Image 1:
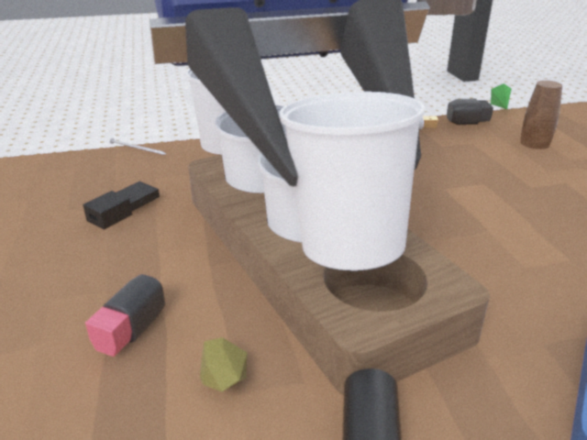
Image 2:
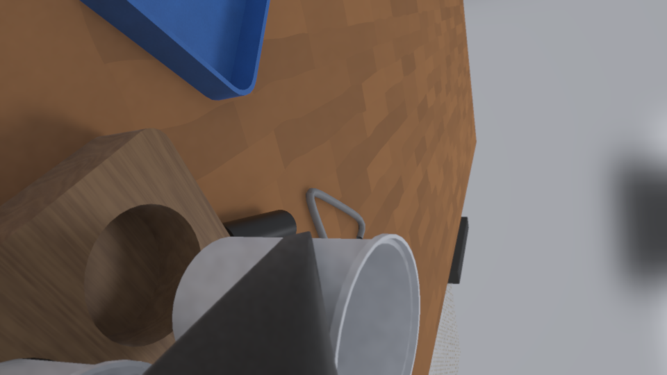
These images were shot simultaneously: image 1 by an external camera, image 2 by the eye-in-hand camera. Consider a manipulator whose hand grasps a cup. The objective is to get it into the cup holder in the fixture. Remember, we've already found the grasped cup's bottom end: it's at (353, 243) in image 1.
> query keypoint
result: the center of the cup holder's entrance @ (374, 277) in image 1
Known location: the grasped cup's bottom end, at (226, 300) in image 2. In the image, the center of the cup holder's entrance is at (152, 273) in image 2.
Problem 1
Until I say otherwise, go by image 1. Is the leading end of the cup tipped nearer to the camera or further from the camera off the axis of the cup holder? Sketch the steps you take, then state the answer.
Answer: If it were straight, the cup would be seen about 56° from end-on
It's seen about 62° from end-on
Its back end leans 62 - 56 = 6° further from the camera, so its leading end points nearer to the camera
Final answer: nearer
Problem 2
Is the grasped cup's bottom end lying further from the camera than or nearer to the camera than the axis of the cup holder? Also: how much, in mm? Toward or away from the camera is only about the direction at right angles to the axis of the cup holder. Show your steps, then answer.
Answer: Image 1: leading end at (353, 243), cup holder at (374, 277)
Image 2: leading end at (226, 300), cup holder at (152, 273)
Let g be the gap along the axis, d the offset away from image 1's camera, and s the offset to the right in image 1
s ≈ -10.0 mm
In image 1 it looks 12.4 mm out along the axis: 0.8 g + 0.61 d + 0.02 s = 12.4
In image 2 it looks 23.2 mm out along the axis: 0.66 g - 0.73 d - 0.19 s = 23.2
Solving: g = 22.5 mm, d = -8.8 mm
Final answer: 8.8 mm nearer
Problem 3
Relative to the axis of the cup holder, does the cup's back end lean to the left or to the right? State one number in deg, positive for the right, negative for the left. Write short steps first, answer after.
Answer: Leading end at (353, 243)
50 mm back along its center line: (351, 123)
If it were straight, that would be at (361, 128)
The difference has a component of 10.5 px to the left
At about 2.77 px/mm, that's 10.5 / 2.77 = 3.8 mm
Its back end leans asin(3.8 / 50) = 4° that way, so its leading end points to the right
Final answer: -4
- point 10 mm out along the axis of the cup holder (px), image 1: (376, 258)
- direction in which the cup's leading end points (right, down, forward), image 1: [0.06, 0.90, 0.43]
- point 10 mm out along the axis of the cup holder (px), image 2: (174, 274)
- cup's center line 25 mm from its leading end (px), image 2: (288, 314)
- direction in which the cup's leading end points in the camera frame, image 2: [-0.86, -0.03, 0.52]
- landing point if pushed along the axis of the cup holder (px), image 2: (175, 296)
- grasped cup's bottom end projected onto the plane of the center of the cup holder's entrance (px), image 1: (350, 287)
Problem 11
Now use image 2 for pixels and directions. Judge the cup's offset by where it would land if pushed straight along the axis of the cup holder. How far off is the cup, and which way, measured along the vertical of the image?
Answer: 7.0 mm toward the bottom
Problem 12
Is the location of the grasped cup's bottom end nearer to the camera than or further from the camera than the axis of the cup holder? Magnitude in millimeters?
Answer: 11.4 mm further
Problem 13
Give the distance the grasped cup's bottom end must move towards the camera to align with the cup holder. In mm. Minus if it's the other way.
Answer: 11.4
